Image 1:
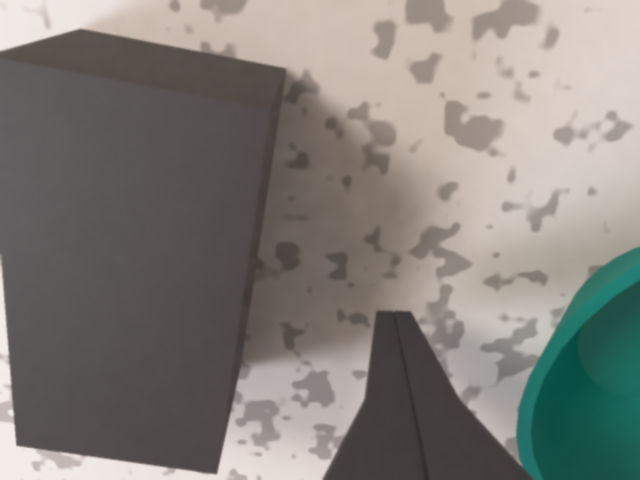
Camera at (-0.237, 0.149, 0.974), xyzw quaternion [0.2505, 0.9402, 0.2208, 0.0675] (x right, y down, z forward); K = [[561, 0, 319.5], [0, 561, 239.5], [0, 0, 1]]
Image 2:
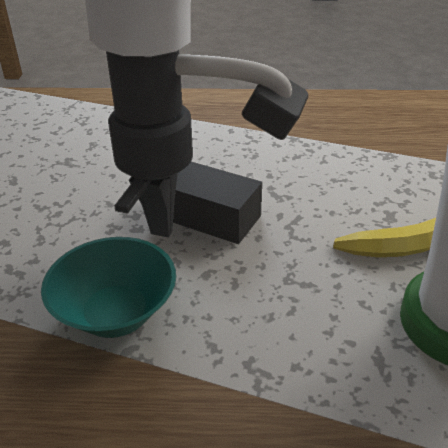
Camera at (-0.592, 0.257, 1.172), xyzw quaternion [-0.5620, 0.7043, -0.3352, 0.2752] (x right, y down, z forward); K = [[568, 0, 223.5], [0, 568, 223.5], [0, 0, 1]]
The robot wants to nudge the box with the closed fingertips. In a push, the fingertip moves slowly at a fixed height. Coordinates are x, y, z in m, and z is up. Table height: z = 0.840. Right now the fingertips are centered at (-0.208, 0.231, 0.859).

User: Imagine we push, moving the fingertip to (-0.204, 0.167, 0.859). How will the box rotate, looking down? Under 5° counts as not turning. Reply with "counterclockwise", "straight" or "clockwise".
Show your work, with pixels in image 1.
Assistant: The push goes from (391, 336) to (236, 127).
In image 1, it goes mostly up.
The center of mass is at (150, 258).
The push's line passes right of the center of mass.
Pushing up, right of the center of mass, turns it counterclockwise.
Answer: counterclockwise

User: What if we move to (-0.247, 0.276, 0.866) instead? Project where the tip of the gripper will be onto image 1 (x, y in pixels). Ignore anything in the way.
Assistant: (611, 419)

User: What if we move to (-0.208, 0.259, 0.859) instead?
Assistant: (438, 410)

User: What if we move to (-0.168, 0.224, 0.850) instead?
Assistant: (246, 357)

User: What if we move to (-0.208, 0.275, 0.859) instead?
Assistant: (462, 447)

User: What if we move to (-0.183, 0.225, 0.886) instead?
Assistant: (286, 442)
